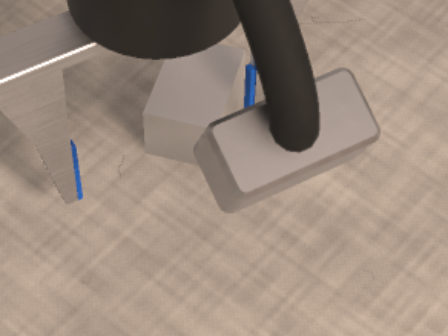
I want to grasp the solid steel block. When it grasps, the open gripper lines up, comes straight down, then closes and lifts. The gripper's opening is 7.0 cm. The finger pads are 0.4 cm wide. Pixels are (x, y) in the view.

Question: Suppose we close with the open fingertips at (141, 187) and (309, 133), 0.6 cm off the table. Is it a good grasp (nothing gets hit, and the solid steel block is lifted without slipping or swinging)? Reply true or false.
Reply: false
